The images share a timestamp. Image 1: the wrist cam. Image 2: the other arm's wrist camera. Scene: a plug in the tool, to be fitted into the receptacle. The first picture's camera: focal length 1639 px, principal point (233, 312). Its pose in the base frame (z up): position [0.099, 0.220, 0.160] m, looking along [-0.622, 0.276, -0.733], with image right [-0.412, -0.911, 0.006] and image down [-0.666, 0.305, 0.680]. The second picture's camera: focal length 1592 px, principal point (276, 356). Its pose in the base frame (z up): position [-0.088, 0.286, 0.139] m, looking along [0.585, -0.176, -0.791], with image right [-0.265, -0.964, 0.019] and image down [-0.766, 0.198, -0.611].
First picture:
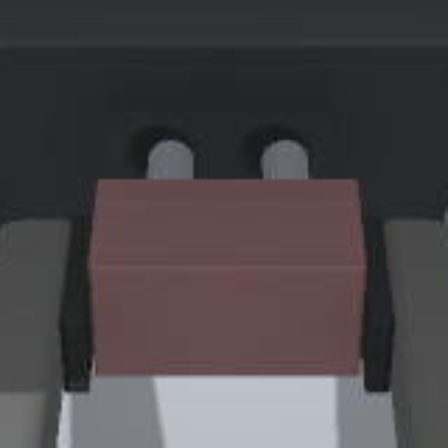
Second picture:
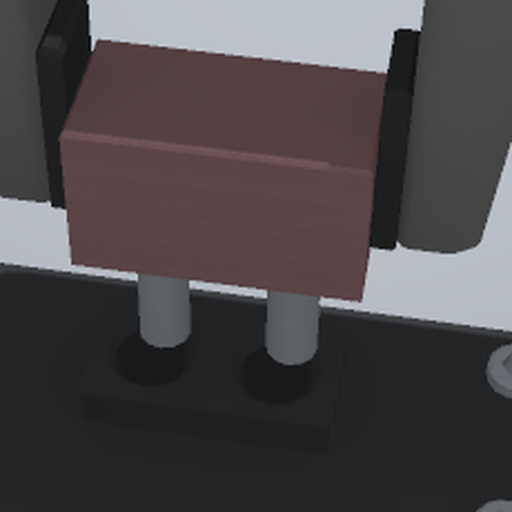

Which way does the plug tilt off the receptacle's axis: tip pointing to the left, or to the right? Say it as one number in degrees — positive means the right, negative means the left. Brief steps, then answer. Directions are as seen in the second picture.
Tip at (228, 337)
20 mm back along its center line: (229, 176)
If it were straight, that would be at (226, 189)
The difference has a component of 2.4 px to the right
At about 11.88 px/mm, that's 2.4 / 11.88 = 0.2 mm
Its back end leans asin(0.2 / 20) = 1° that way, so its tip points to the left
So: -1
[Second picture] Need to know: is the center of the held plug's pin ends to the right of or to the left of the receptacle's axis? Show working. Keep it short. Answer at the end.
Tip at (228, 337), receptacle at (214, 360)
Gap along the axis ≈ 2.1 mm
Pushed straight in, it lands at (228, 351)
Its miss has a component of 14.0 px to the right
Scale that way ≈ 10.57 px/mm
Offset = 14.0 / 10.57 = 1.3 mm
So: right
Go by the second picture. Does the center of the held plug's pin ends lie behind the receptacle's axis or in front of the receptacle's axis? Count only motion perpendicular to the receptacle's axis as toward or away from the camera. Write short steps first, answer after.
The second picture: tip at (228, 337), receptacle at (214, 360)
The first picture: tip at (228, 159), receptacle at (217, 156)
Let g be the gap along the axis, d the offset away from the second picture's camera, and s the offset to the right in the second picture
s ≈ 1.3 mm
In the second picture it looks 2.1 mm out along the axis: 0.61 g + 0.79 d - 0.01 s = 2.1
In the first picture it looks 0.3 mm out along the axis: 0.61 g - 0.78 d - 0.16 s = 0.3
Solving: g = 2.1 mm, d = 1.0 mm
So: behind
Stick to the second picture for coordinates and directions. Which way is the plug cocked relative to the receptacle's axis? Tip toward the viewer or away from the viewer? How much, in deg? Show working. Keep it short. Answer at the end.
Tip at (228, 337)
20 mm back along its center line: (229, 176)
If it were straight, that would be at (226, 189)
The difference has a component of 14.3 px away from the viewer
At about 8.62 px/mm, that's 14.3 / 8.62 = 1.7 mm
Its back end leans asin(1.7 / 20) = 5° that way, so its tip points toward the viewer
So: 5° toward
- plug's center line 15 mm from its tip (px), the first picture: (227, 242)
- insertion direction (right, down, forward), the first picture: [-0.01, -0.68, 0.73]
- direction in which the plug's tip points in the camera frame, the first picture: [0.00, -0.62, 0.79]
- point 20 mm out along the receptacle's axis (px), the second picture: (211, 216)
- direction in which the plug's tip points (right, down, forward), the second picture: [-0.03, 0.67, 0.74]
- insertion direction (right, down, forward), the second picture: [-0.02, 0.61, 0.79]
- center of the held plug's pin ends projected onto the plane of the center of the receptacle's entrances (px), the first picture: (228, 147)
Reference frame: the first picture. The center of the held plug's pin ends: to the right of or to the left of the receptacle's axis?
right
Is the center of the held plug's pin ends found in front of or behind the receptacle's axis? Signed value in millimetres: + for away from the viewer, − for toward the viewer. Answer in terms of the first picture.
-1.2
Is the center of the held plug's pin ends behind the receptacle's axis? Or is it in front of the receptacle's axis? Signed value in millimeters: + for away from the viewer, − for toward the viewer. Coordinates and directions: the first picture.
-1.2
